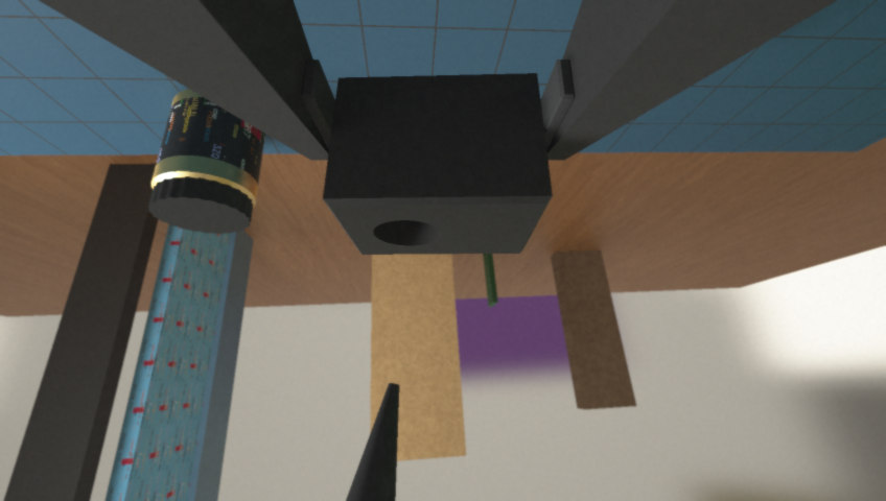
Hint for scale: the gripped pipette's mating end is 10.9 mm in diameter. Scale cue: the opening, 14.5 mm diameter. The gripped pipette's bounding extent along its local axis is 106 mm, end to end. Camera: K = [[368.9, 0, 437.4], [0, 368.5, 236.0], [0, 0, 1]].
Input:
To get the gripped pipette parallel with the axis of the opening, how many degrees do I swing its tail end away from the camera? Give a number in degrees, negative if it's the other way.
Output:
9
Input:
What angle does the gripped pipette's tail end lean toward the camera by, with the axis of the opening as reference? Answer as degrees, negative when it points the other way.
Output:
9
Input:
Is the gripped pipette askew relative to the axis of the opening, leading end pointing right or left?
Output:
right
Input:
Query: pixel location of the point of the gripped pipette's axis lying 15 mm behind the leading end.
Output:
[376, 473]
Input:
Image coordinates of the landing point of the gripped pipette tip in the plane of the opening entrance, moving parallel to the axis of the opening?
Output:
[400, 241]
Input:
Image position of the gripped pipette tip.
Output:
[394, 384]
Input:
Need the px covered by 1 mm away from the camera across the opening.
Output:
1.7
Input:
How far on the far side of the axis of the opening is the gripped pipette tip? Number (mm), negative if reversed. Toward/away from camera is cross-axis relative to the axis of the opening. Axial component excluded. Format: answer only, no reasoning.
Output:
5.0
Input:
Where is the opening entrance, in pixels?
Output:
[407, 234]
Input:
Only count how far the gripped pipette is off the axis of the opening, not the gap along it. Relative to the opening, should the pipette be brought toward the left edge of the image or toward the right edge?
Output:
It should be brought toward the right edge.
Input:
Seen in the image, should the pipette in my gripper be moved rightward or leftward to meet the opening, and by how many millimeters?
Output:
Rightward, 1.5 mm
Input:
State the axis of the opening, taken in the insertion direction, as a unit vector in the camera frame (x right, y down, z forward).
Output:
[0.00, -0.93, 0.37]
